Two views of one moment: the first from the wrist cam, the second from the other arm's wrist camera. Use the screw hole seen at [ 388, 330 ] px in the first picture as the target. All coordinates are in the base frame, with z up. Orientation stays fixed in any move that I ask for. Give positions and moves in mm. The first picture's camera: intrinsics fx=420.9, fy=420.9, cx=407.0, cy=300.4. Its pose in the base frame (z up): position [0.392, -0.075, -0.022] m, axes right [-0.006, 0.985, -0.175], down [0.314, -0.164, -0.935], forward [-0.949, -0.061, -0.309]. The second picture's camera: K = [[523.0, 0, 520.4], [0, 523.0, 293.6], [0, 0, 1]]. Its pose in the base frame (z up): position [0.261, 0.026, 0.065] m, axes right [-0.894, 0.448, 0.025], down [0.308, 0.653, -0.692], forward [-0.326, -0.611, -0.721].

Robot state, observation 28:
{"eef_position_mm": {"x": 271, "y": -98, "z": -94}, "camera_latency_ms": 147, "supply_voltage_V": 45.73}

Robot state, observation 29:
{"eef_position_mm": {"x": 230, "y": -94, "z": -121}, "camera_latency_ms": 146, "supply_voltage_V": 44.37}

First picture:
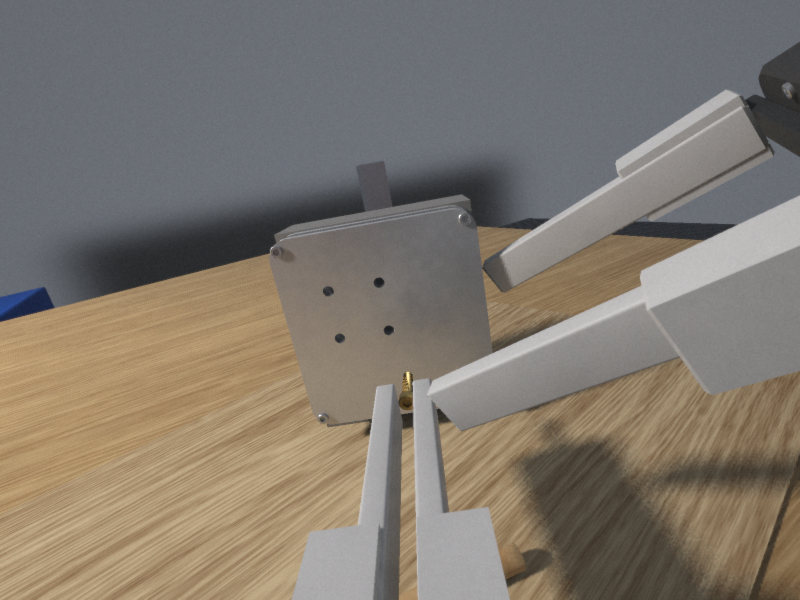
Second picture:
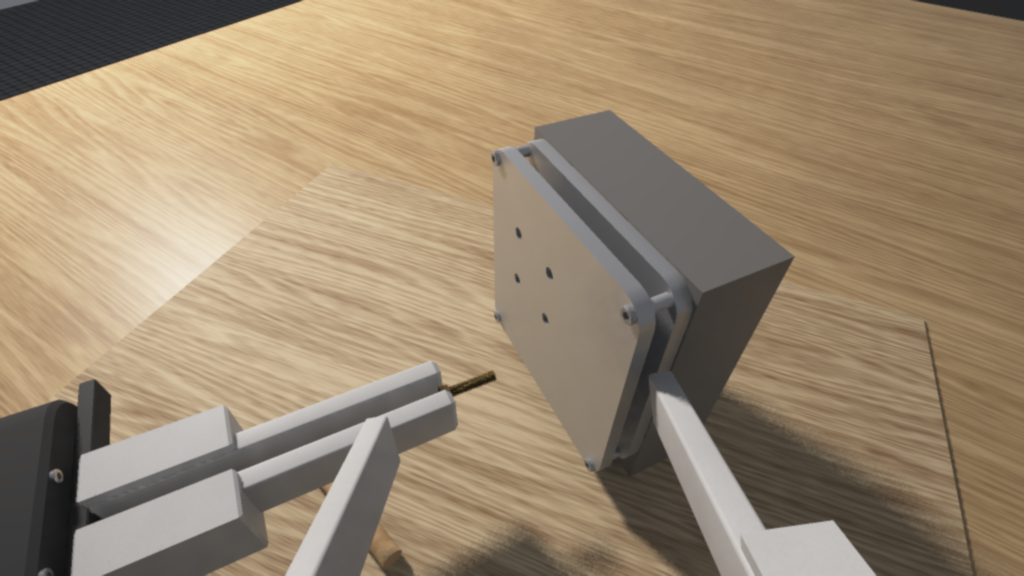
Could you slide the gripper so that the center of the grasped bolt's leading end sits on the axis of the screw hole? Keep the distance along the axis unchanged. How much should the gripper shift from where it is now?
{"x": 0, "y": -8, "z": 14}

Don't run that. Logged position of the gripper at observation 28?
{"x": 271, "y": -98, "z": -94}
